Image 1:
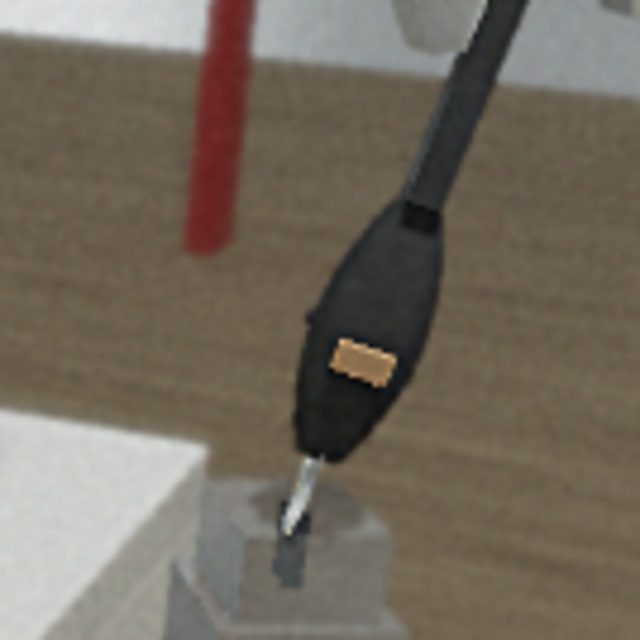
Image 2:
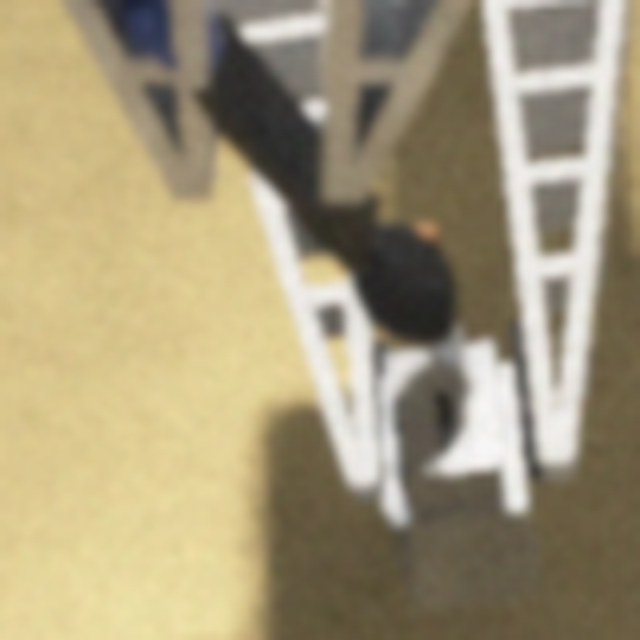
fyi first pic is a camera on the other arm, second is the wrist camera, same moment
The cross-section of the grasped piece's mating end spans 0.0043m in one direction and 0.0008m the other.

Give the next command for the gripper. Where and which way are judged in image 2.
Tilt the grasped piece's tail end 17° to the right, pivoting on its tip. Twist it 15° anticlockwise, as seen from its tail end. Move the grasped piece 2.8 mm to the left and 5.9 mm nearer to the camera. Then slide it straight in.
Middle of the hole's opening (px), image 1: [294, 508]
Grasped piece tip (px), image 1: [285, 529]
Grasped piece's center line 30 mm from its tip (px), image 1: [462, 100]
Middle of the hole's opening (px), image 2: [443, 408]
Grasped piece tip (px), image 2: [461, 351]
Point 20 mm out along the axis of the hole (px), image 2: [418, 292]
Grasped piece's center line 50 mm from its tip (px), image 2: [220, 72]
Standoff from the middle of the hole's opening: 0.3 mm
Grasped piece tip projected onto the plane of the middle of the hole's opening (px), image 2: [461, 353]
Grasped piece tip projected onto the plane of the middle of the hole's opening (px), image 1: [285, 534]
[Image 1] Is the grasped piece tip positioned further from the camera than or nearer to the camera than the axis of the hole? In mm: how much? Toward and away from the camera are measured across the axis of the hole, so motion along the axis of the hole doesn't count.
Nearer, 6.6 mm
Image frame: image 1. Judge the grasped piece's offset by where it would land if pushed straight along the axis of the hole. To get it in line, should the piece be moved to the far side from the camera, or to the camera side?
To the far side from the camera, 6.6 mm.
